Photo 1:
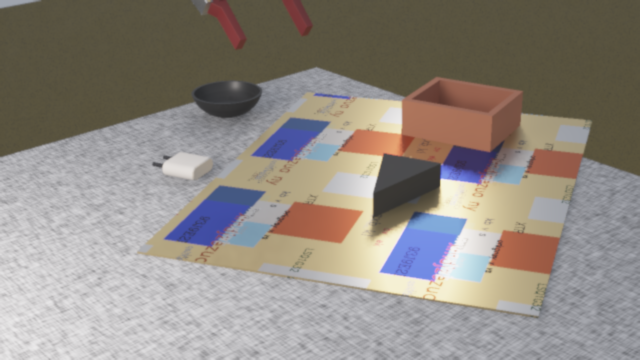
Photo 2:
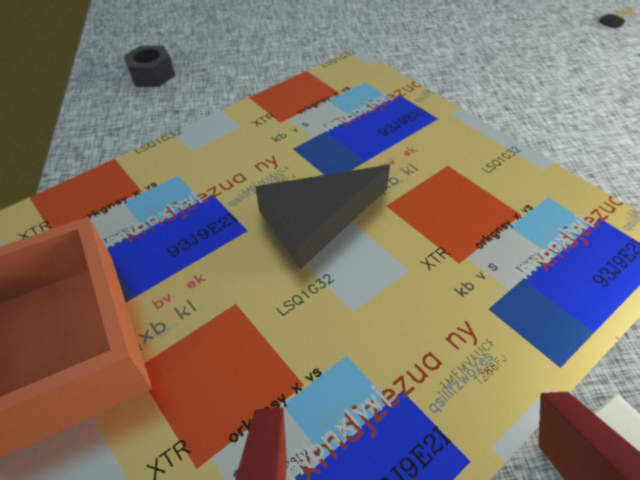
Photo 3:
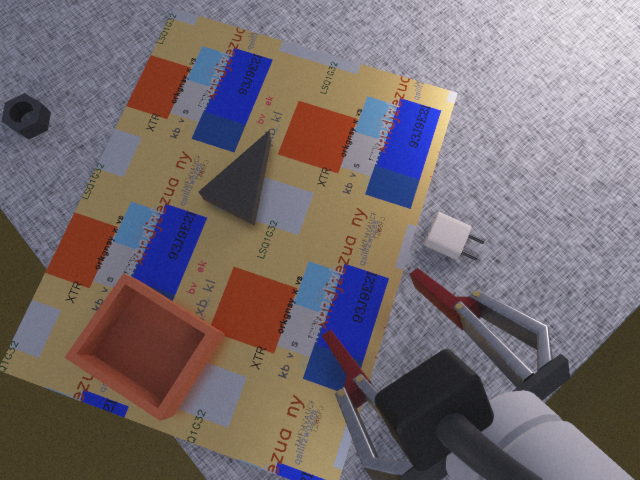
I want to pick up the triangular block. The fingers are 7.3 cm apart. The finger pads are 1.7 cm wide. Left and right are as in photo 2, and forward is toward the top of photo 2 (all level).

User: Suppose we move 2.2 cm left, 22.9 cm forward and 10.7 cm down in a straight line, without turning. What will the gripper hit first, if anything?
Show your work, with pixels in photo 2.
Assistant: Path of the gripper's tip: (413, 428) to (328, 167)
Height above the table: 11.5 cm to 0.9 cm
After 20.0 cm, a finger hits the triangular block at (280, 207).
Answer: The triangular block
